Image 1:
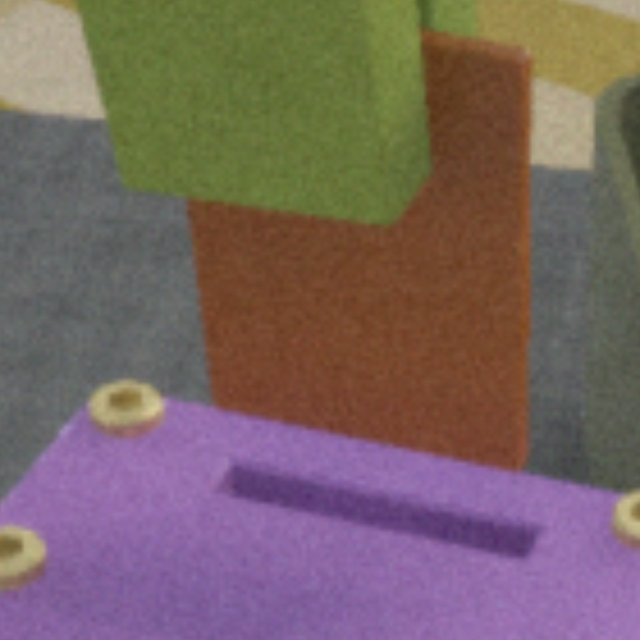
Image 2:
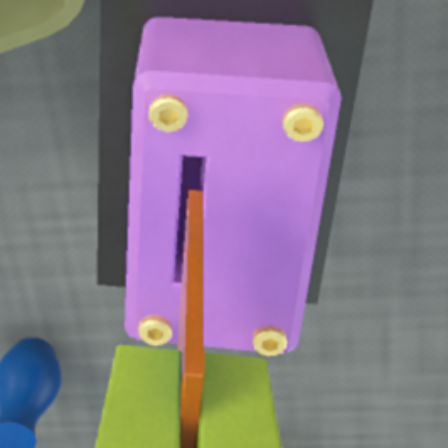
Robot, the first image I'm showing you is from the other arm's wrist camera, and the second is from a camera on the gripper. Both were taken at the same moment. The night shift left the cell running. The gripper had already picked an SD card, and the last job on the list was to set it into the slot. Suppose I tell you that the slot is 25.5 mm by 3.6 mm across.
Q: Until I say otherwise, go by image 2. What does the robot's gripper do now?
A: It's lined up and straight, so guide it straight in.
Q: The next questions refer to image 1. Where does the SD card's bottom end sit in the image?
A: (369, 435)
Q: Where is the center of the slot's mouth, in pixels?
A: (375, 507)
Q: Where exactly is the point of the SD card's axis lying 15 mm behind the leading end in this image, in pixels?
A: (359, 258)
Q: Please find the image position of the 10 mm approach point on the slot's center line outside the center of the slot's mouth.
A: (368, 400)
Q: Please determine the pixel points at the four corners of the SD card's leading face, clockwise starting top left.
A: (225, 395), (527, 459), (519, 476), (213, 410)
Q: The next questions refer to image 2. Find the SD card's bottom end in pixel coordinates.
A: (190, 254)
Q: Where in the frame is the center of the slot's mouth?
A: (189, 224)
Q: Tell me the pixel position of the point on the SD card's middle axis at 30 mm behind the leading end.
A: (187, 435)
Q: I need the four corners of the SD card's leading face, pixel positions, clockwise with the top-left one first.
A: (188, 189), (203, 190), (192, 314), (179, 313)
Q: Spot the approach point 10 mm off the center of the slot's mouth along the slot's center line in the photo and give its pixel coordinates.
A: (188, 268)
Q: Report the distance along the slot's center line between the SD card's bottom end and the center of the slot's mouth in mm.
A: 7 mm
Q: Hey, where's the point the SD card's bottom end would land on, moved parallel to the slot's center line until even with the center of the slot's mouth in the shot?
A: (191, 224)
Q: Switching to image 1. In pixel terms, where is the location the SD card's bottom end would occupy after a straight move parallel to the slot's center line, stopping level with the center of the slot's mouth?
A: (374, 510)
